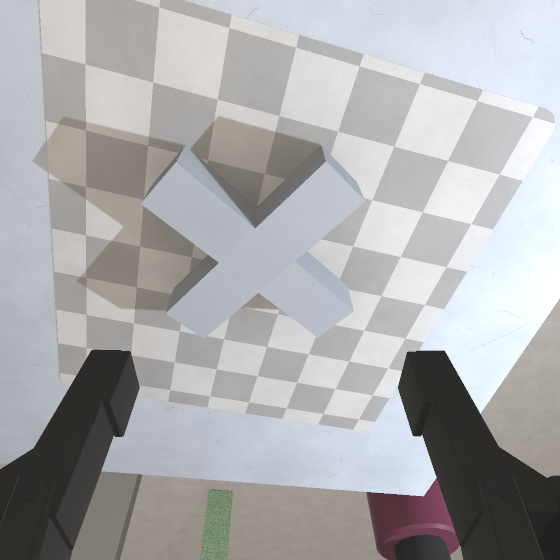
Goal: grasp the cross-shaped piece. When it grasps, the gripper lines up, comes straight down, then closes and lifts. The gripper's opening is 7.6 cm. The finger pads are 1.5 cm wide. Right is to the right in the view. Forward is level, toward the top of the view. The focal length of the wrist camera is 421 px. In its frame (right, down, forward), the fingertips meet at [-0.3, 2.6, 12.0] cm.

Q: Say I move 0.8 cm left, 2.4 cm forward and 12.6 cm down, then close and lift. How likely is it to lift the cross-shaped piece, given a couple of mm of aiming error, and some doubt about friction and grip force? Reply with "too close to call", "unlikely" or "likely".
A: unlikely

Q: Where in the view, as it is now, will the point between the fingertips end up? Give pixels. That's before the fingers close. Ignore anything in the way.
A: [254, 146]
